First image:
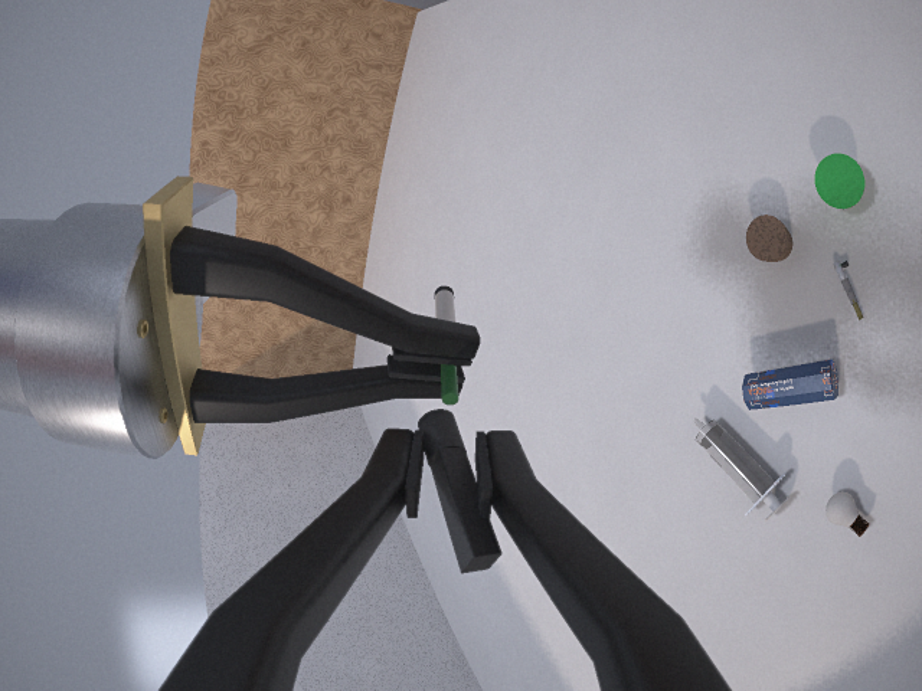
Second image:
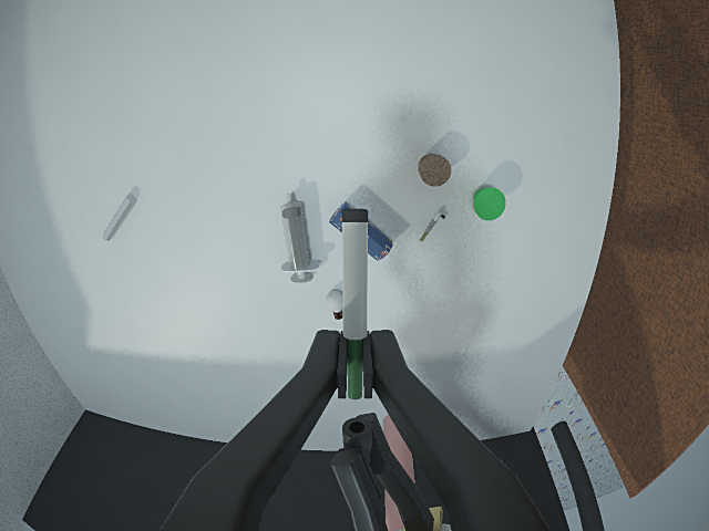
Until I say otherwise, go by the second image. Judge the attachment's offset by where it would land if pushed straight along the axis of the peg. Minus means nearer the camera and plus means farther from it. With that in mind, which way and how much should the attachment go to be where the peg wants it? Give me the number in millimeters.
+5.0 mm

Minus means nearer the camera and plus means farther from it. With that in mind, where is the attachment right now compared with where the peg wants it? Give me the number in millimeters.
-5.0 mm

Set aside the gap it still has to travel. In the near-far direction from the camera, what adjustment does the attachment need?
Move it farther from the camera.

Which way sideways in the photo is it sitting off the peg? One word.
right

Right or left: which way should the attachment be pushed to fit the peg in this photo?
It should be pushed to the left.

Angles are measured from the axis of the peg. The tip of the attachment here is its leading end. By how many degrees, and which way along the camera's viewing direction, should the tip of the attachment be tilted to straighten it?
12° away from the camera

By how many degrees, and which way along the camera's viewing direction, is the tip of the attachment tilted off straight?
12° toward the camera
